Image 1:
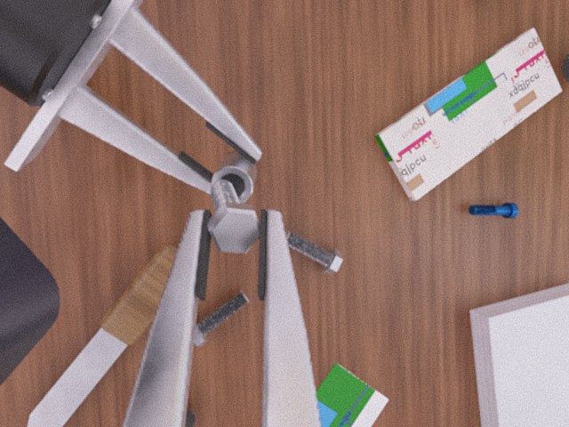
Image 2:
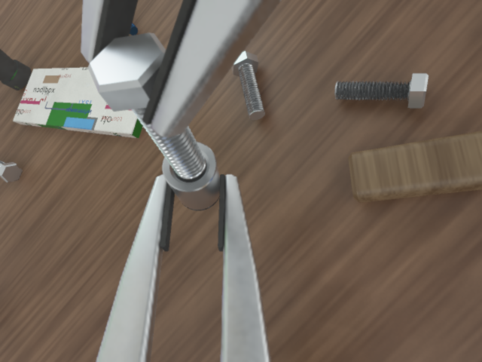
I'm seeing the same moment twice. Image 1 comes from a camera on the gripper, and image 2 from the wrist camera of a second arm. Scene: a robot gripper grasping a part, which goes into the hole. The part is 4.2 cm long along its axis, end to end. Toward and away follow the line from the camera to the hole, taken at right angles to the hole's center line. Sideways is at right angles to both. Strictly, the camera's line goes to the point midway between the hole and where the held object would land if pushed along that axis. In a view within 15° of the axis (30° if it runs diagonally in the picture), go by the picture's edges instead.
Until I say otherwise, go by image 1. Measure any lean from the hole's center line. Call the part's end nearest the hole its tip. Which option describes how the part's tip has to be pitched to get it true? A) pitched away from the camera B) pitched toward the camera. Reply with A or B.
B

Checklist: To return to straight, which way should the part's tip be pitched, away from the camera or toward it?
The tip should be pitched 7° toward the camera.

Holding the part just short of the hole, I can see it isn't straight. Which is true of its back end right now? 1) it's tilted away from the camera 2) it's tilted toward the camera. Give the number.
2

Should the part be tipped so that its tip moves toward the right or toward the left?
Its tip should move toward the right.

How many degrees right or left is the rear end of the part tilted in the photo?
14° right.

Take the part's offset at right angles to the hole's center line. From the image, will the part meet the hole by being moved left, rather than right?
No
